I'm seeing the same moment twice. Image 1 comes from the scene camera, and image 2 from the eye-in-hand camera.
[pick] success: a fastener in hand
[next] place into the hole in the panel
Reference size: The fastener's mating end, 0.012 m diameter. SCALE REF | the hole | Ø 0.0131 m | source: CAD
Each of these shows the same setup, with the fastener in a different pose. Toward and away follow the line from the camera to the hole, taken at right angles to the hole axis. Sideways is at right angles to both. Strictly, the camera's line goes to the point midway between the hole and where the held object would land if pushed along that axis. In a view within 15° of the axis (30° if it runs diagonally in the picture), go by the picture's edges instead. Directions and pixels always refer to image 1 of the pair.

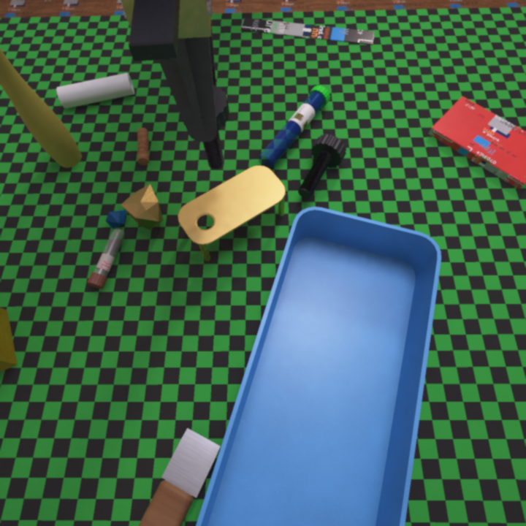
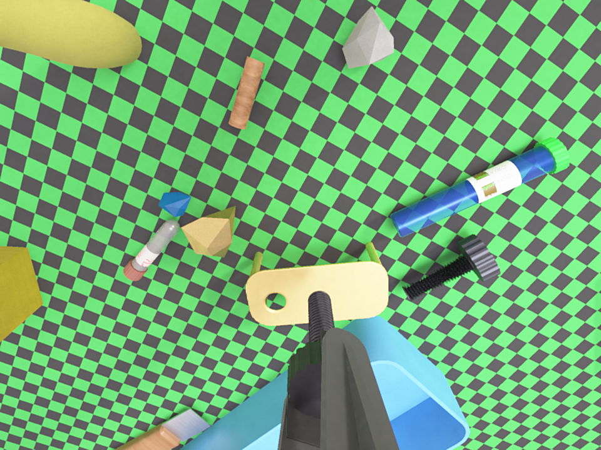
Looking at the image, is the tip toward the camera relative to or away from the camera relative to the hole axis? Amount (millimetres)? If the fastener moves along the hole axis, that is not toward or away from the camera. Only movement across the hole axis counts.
away, 27.2 mm
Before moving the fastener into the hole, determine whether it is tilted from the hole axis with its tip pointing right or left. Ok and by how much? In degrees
0 degrees
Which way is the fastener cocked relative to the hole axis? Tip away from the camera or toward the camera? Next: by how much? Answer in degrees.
0 degrees
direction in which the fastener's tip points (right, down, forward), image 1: [0.02, 0.39, 0.92]

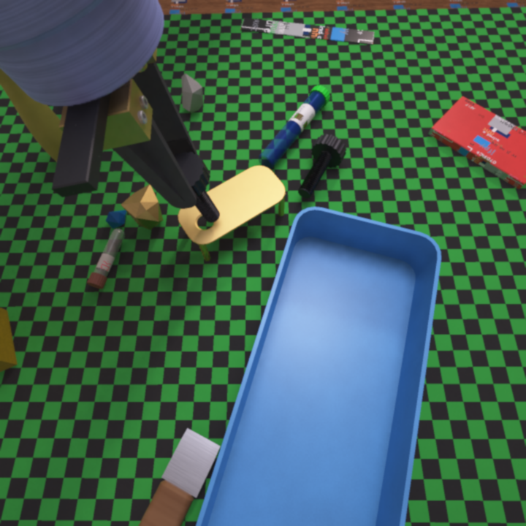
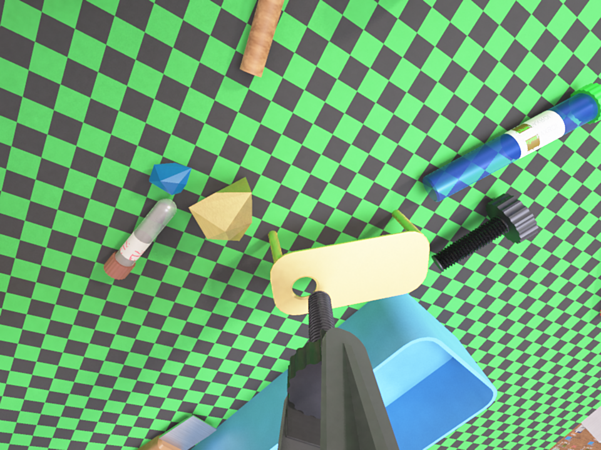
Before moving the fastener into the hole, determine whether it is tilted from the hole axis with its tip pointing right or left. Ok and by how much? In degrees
right, 11 degrees
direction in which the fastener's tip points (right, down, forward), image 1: [0.21, 0.37, 0.91]

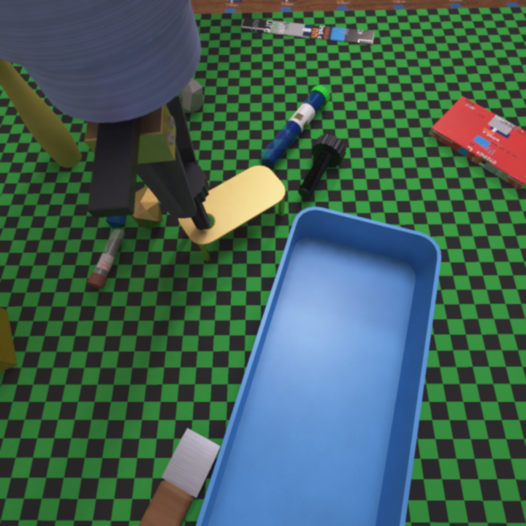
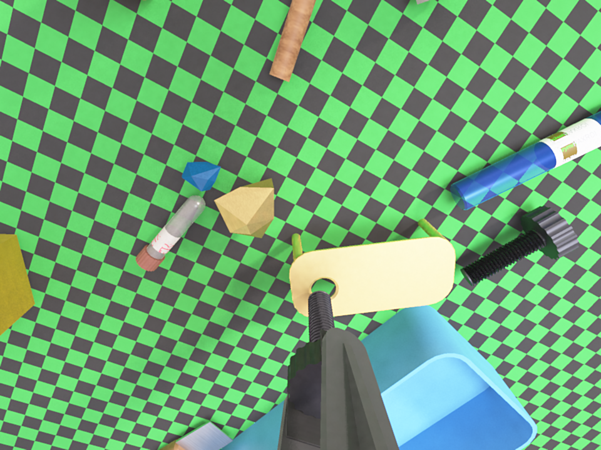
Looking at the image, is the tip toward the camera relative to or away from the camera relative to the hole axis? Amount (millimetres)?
toward, 3.4 mm
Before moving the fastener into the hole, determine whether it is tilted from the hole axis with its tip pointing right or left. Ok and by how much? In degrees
right, 3 degrees
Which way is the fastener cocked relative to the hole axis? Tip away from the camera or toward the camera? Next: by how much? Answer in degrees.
away, 1 degree
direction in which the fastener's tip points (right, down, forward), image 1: [0.06, 0.35, 0.93]

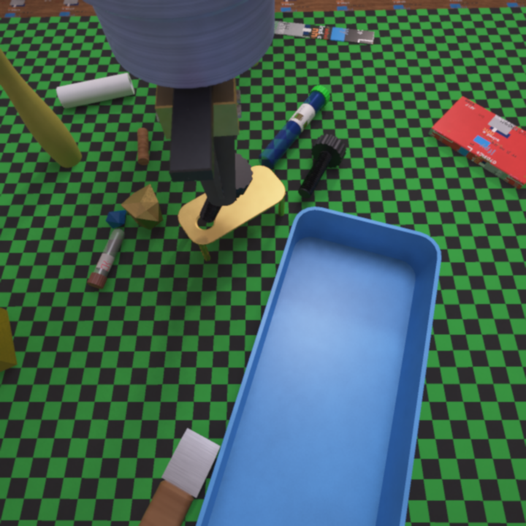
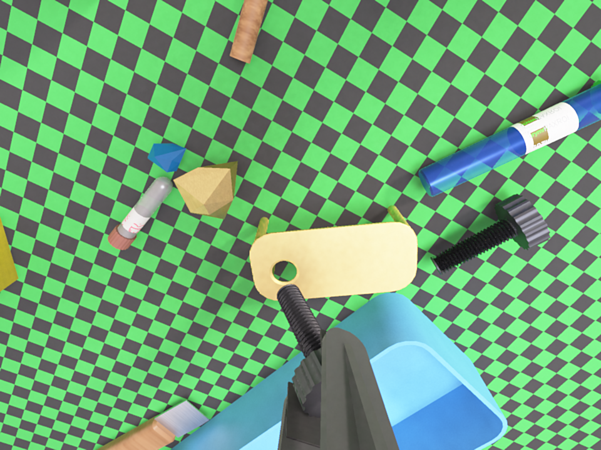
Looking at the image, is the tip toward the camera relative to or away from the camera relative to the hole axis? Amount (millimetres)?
toward, 3.7 mm
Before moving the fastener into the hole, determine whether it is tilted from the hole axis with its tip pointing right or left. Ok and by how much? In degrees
left, 23 degrees
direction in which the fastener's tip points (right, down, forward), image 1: [-0.39, 0.40, 0.83]
